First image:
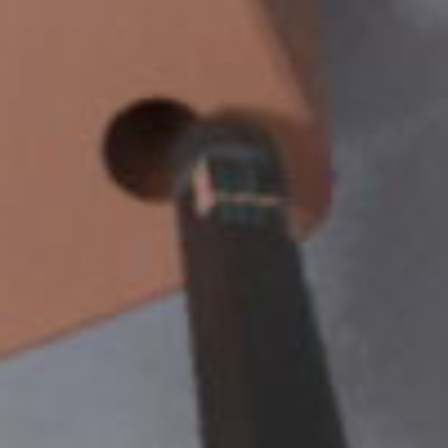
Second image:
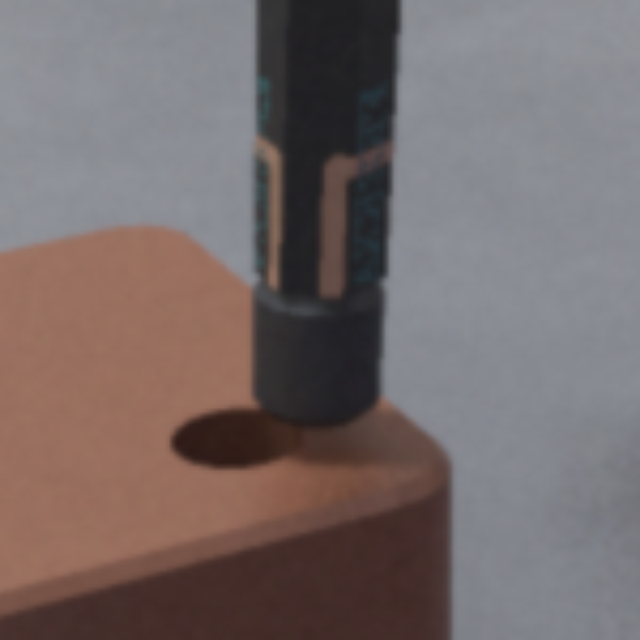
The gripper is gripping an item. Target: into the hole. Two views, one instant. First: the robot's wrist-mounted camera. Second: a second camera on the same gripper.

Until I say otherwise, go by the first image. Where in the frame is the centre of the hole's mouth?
[158, 150]

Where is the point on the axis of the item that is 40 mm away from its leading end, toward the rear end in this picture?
[268, 408]

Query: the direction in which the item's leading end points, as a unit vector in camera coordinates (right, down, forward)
[0.02, -0.33, 0.94]

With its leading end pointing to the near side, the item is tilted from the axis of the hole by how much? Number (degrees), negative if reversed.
-2

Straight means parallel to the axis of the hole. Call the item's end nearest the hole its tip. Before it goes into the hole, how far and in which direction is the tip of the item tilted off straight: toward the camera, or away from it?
2° away from the camera

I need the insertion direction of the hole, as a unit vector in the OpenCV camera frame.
[0.09, -0.35, 0.93]

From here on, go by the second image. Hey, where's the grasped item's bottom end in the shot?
[315, 408]

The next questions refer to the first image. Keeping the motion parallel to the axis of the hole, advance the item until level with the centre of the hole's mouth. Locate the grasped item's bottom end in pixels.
[225, 153]

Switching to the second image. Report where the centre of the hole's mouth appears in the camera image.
[237, 437]

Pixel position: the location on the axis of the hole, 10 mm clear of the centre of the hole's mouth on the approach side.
[227, 287]

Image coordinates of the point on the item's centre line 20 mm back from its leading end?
[326, 83]

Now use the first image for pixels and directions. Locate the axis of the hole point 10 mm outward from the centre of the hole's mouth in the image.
[152, 202]

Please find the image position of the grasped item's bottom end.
[224, 162]

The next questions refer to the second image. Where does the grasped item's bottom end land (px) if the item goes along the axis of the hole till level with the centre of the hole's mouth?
[316, 434]

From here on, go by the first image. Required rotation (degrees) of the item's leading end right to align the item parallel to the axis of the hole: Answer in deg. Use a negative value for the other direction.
4

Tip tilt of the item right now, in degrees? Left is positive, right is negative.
+4°
